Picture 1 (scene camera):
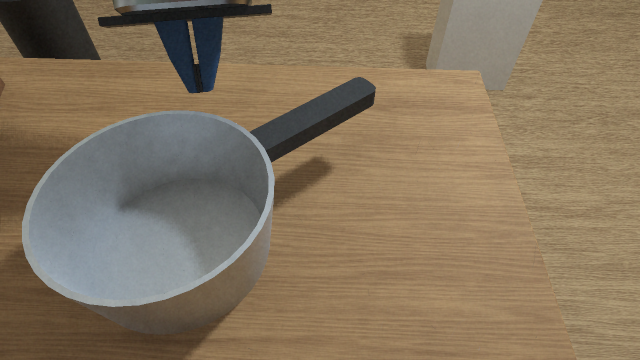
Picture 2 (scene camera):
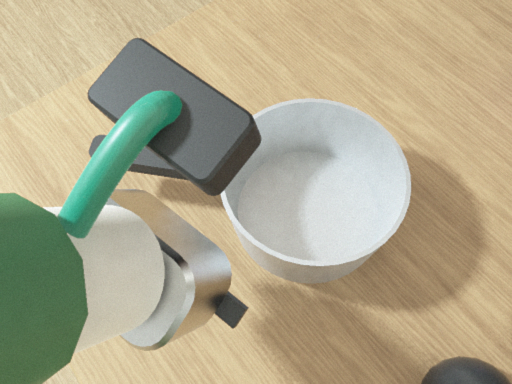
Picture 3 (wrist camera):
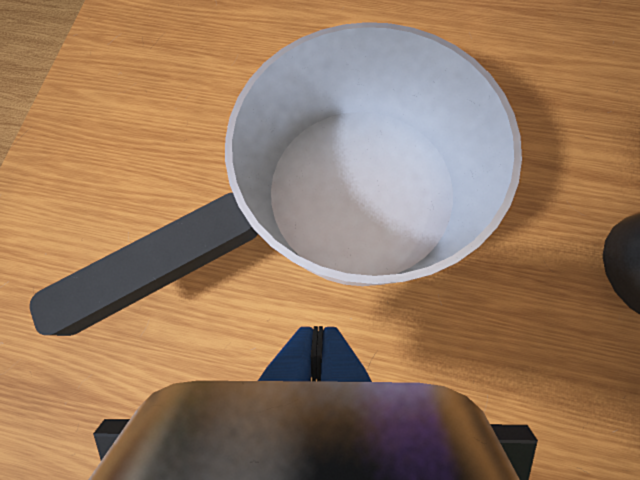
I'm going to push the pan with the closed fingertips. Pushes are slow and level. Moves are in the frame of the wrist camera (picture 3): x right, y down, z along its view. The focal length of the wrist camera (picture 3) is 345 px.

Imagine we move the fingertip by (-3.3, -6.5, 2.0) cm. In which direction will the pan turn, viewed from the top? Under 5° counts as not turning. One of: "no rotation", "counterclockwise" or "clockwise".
clockwise

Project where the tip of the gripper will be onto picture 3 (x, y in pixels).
(251, 192)

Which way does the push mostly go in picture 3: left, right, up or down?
up

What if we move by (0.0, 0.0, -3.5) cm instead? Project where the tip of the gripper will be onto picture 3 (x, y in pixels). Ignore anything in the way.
(318, 368)

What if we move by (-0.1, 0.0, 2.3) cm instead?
(317, 324)

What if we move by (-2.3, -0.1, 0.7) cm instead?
(268, 332)

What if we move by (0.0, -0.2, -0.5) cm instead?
(318, 335)

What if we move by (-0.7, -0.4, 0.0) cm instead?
(302, 328)

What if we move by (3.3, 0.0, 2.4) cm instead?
(384, 324)

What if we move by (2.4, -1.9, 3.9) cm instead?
(363, 283)

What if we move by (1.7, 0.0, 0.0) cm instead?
(358, 338)
